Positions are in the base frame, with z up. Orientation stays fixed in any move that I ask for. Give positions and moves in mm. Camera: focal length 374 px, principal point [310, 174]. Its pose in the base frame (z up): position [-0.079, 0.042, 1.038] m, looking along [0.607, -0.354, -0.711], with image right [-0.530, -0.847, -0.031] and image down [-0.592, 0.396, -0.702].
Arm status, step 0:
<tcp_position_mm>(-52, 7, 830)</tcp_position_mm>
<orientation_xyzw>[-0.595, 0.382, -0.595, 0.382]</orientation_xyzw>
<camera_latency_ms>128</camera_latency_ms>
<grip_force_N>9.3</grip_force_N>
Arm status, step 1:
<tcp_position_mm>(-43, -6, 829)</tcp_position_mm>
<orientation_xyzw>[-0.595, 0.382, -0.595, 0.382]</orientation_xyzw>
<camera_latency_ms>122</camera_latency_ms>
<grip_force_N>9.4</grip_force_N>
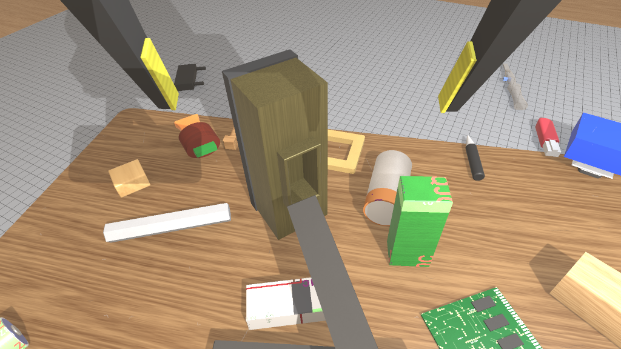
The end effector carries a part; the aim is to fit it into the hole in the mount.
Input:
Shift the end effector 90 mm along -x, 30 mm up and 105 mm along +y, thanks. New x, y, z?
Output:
(-133, 99, 859)
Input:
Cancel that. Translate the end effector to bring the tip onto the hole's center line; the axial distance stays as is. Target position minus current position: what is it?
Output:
(0, -13, 5)
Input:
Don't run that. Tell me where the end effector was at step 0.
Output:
(-52, 7, 830)
